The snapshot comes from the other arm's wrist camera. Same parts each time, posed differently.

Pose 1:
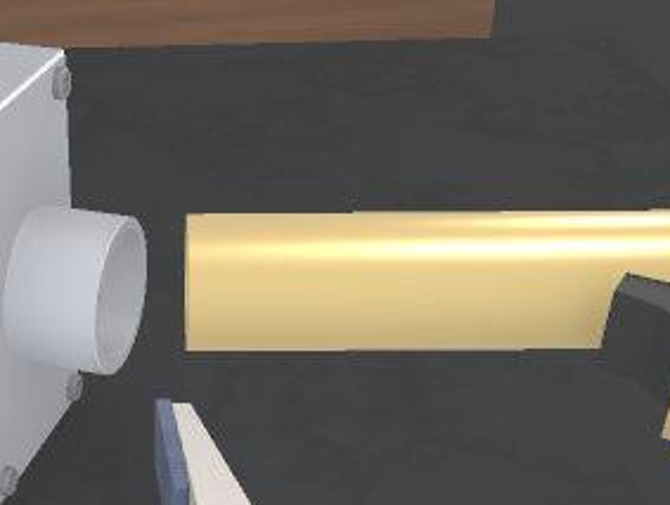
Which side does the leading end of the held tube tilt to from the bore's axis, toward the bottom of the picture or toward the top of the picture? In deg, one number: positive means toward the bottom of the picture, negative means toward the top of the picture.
9
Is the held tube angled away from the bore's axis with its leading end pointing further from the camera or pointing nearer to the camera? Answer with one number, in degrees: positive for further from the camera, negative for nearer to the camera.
-16
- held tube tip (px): (186, 283)
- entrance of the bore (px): (122, 297)
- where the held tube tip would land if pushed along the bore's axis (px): (116, 272)
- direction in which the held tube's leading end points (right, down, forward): [-1.00, 0.00, 0.01]

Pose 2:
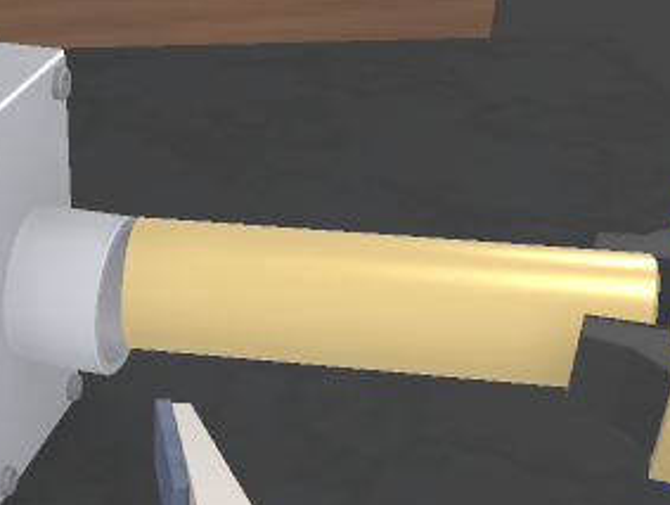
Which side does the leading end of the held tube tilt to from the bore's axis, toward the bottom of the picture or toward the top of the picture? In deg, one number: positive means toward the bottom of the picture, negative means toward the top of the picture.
4
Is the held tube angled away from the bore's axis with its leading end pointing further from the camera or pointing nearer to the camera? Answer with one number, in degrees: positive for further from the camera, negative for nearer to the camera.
-6
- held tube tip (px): (136, 283)
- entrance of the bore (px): (122, 297)
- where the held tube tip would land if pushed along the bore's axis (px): (127, 281)
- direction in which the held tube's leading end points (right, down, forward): [-0.98, -0.11, 0.18]

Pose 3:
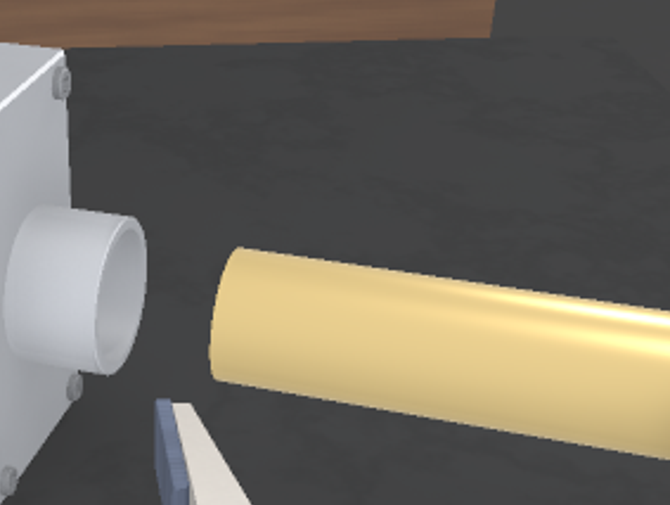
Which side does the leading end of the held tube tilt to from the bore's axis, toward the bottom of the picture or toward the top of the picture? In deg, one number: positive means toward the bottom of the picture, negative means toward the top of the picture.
0
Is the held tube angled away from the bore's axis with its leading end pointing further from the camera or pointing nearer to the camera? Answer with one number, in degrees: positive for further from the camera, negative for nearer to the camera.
0
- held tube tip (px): (229, 314)
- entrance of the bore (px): (122, 297)
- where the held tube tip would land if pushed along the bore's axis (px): (122, 297)
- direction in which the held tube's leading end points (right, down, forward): [-0.94, -0.20, 0.26]

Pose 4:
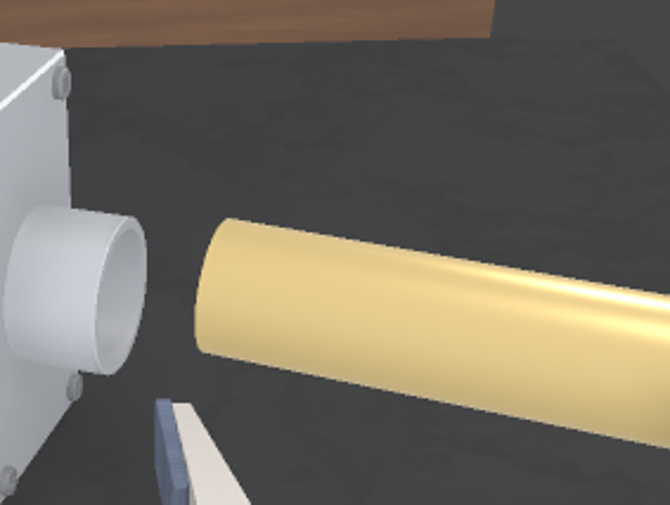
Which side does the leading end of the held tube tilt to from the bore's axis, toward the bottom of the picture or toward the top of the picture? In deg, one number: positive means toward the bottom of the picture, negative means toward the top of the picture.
-2
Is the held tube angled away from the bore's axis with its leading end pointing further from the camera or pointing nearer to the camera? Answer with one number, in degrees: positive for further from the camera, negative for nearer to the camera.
1
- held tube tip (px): (217, 286)
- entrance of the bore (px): (122, 297)
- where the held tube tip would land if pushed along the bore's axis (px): (121, 271)
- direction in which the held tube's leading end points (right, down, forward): [-0.93, -0.23, 0.28]

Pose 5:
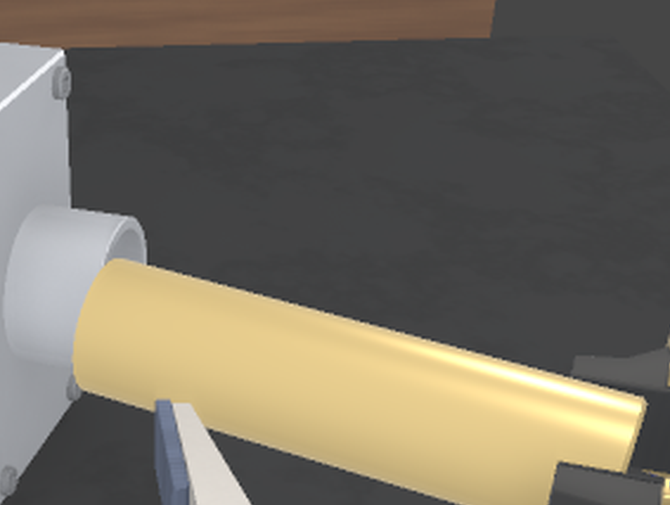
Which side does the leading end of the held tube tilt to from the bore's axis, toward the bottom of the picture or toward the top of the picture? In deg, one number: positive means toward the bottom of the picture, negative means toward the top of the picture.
-6
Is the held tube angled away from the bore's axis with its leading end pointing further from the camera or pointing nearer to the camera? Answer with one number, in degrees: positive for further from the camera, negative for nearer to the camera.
3
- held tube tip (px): (103, 325)
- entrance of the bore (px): (122, 297)
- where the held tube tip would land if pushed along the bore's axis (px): (95, 323)
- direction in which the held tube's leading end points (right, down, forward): [-0.90, -0.30, 0.30]

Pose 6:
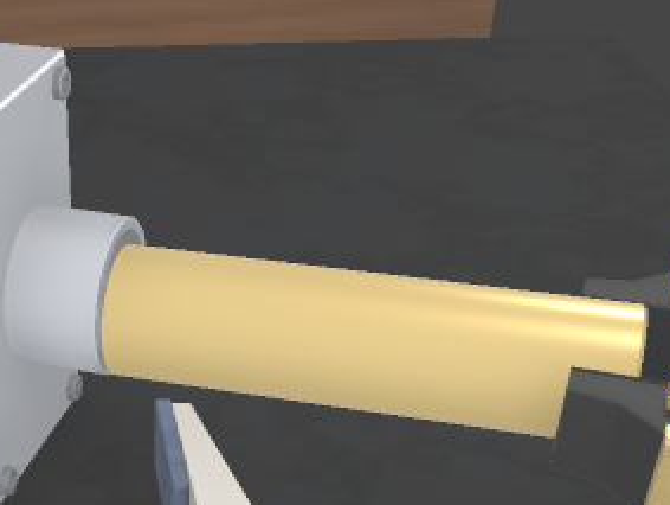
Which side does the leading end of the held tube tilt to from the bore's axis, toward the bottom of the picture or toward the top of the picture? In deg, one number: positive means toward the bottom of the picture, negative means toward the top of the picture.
2
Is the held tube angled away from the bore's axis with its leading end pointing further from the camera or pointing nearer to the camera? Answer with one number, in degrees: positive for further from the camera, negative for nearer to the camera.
-1
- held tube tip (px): (122, 310)
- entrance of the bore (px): (122, 297)
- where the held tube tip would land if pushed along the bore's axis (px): (119, 309)
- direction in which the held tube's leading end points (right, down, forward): [-0.95, -0.17, 0.25]

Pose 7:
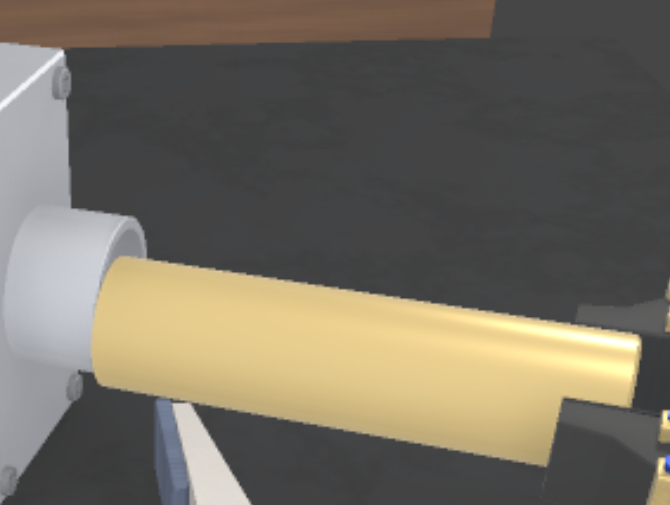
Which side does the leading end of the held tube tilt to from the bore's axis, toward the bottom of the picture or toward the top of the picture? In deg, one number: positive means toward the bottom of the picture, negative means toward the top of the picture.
0
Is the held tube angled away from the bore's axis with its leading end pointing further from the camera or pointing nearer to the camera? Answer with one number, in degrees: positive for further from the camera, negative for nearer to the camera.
0
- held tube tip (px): (114, 321)
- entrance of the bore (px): (122, 297)
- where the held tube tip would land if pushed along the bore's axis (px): (113, 321)
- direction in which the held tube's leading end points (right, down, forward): [-0.94, -0.20, 0.26]

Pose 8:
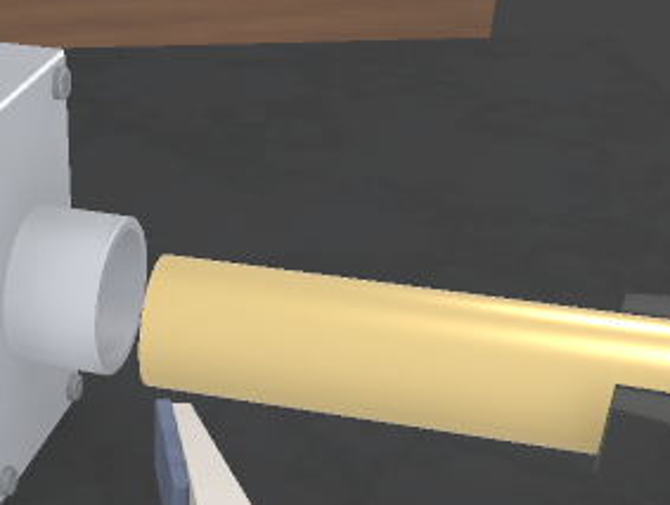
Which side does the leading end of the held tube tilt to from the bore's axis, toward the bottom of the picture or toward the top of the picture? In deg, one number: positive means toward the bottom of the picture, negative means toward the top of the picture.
1
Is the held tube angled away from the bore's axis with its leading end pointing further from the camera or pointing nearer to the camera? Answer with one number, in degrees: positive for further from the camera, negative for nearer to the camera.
-3
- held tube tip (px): (157, 320)
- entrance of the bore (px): (122, 297)
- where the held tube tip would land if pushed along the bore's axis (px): (117, 314)
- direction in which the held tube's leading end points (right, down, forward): [-0.96, -0.17, 0.22]
